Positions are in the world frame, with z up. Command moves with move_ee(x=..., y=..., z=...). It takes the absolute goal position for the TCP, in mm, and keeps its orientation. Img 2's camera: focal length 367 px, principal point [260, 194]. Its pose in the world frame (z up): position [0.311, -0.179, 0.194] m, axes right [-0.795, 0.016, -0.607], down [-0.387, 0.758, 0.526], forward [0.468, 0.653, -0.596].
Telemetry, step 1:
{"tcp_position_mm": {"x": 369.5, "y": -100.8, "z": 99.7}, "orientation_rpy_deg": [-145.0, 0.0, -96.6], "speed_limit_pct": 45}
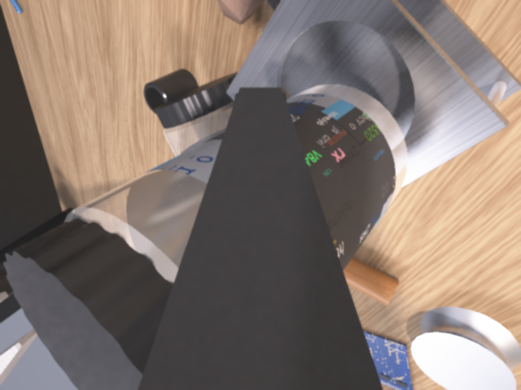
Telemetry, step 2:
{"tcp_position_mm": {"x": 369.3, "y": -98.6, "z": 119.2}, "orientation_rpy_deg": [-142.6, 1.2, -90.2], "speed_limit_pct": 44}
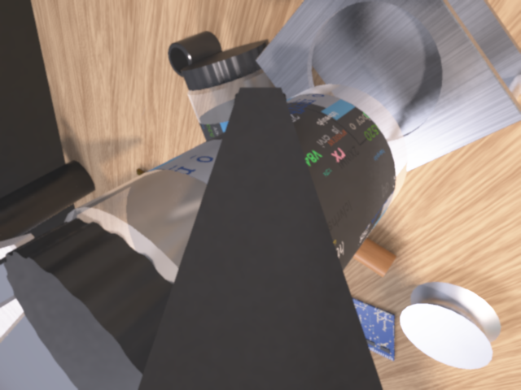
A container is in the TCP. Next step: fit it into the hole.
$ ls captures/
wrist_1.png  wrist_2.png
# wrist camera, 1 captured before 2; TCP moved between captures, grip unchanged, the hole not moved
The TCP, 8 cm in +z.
move_ee(x=369.3, y=-98.6, z=199.2)
